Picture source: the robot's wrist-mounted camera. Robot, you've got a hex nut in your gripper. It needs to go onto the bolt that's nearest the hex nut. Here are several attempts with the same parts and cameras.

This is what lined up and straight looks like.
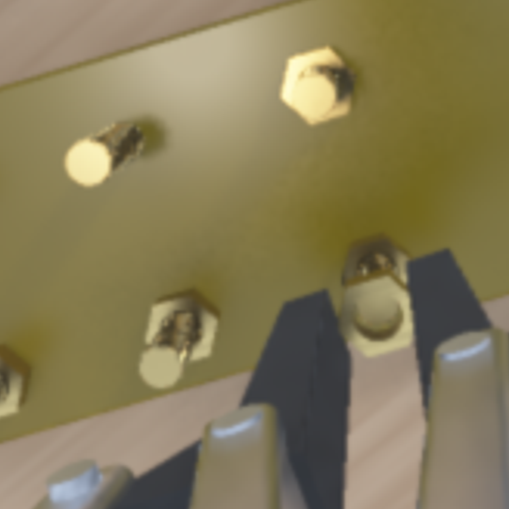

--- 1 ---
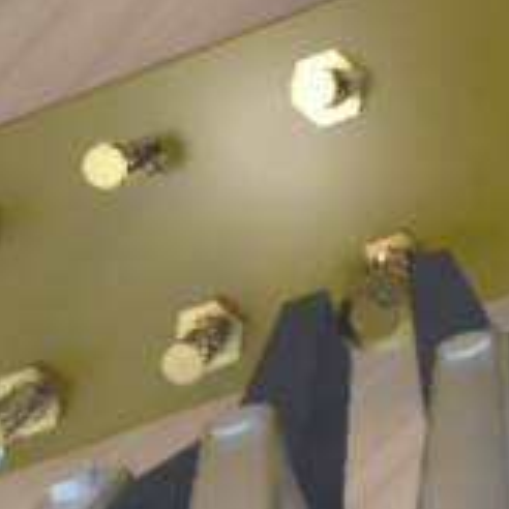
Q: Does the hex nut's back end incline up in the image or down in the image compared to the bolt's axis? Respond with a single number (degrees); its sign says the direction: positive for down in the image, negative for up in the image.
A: +2
